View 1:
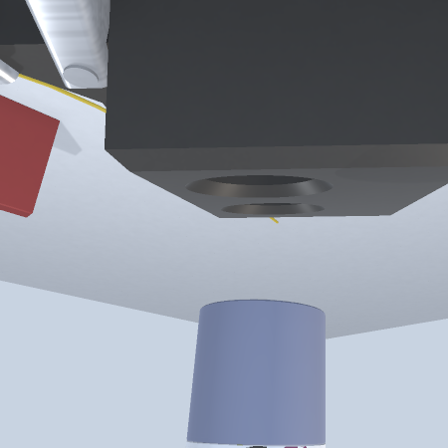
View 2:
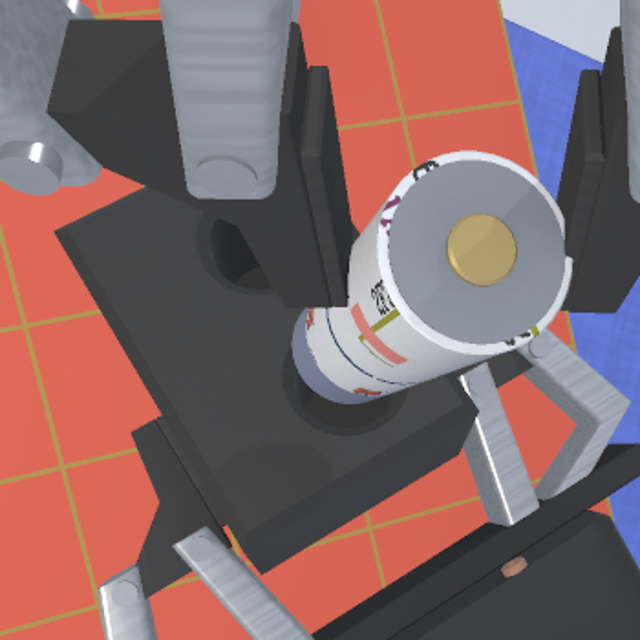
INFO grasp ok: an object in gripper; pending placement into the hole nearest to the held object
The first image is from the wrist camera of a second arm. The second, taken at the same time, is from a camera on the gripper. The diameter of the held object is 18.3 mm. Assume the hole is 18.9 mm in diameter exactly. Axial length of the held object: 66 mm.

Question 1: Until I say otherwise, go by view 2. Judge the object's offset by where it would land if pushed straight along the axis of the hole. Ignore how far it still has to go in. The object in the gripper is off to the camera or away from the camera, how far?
To the camera, 2 mm.

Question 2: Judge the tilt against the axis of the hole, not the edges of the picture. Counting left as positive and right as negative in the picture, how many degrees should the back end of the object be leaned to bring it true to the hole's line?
10.0°

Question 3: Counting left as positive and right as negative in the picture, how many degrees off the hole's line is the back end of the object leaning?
-10.0°

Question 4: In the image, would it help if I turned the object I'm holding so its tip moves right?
Yes

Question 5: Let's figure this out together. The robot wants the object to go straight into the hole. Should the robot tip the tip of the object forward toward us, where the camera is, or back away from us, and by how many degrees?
Forward toward us, 13.4 degrees.
